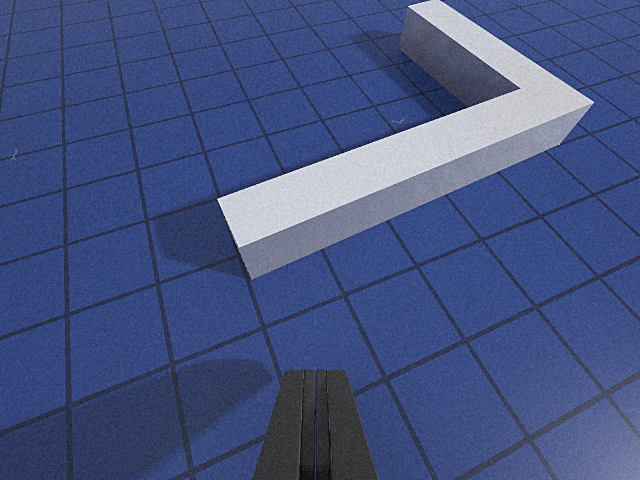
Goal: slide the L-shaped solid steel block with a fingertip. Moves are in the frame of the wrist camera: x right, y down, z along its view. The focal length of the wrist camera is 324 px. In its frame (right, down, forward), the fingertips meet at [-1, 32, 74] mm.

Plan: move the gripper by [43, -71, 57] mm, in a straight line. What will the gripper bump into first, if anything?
The L-shaped solid steel block

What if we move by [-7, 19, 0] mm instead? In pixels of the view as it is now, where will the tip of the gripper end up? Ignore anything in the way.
[285, 460]

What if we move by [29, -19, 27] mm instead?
[408, 280]
